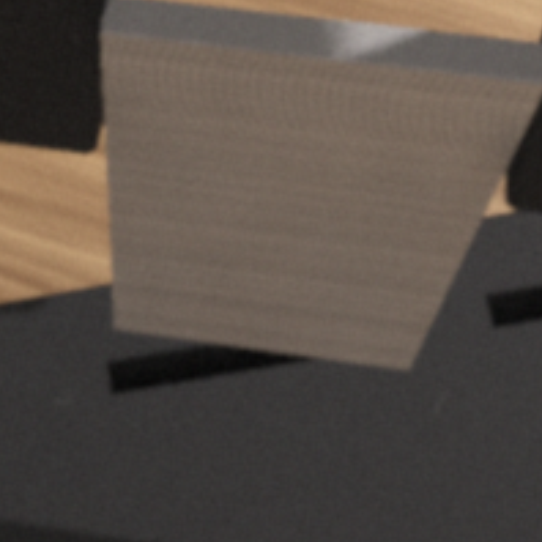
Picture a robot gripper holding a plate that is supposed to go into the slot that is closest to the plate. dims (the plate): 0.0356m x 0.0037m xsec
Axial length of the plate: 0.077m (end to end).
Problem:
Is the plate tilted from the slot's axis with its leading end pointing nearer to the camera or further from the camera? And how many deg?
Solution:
0°
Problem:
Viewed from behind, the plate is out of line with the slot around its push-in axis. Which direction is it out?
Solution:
Clockwise
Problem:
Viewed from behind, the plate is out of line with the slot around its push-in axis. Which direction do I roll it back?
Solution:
Counterclockwise
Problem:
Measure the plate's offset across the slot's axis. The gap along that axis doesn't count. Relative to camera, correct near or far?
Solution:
Far
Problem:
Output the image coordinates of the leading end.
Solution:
(261, 336)
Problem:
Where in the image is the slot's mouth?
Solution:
(237, 355)
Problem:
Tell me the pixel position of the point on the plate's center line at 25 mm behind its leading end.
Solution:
(276, 264)
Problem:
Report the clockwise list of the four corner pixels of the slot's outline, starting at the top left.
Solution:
(106, 363), (362, 317), (370, 348), (112, 393)
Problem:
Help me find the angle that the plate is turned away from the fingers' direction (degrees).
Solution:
25
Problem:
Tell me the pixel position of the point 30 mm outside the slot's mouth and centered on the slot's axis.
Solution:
(249, 283)
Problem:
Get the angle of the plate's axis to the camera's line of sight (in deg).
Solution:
19
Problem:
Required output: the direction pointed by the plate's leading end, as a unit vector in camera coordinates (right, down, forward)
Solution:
[0.11, 0.29, 0.95]
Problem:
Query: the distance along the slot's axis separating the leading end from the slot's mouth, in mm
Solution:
33
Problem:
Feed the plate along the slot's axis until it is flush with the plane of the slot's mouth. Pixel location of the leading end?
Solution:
(246, 410)
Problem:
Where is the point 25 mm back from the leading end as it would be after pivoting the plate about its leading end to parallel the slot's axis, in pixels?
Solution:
(276, 264)
